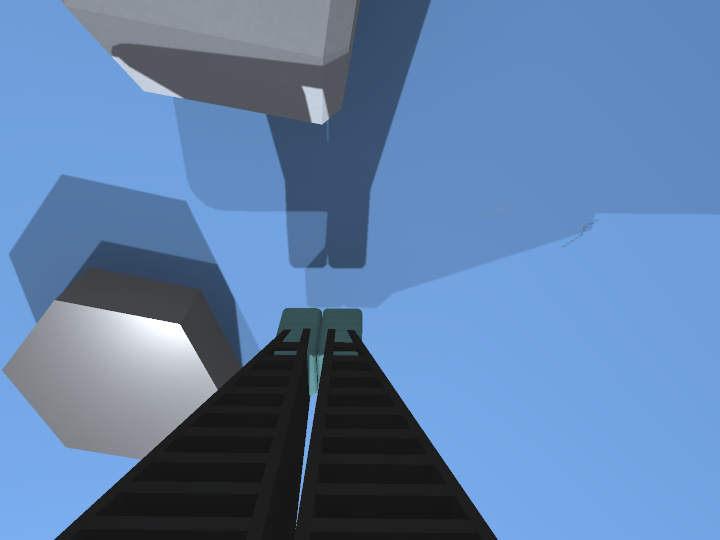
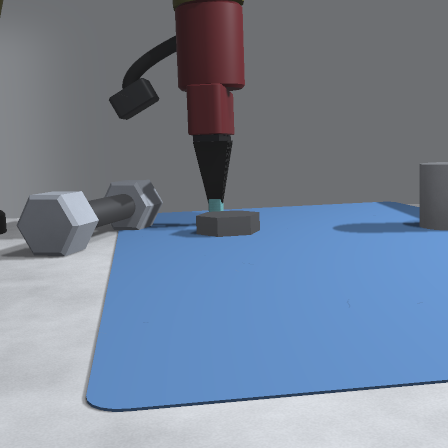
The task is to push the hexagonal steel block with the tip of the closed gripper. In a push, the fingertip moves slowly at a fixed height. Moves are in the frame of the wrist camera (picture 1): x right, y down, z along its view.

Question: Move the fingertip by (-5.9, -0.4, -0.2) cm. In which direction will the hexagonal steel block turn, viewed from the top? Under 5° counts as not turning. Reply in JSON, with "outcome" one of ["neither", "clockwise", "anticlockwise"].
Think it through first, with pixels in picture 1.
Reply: The push goes from (323, 328) to (87, 311).
In picture 1, it goes mostly left.
The center of mass is at (131, 370). Projected to the push's height, it's at (126, 377).
The push's line passes above the center of mass.
Pushing left, above the center of mass, turns it counterclockwise.
Answer: {"outcome": "anticlockwise"}
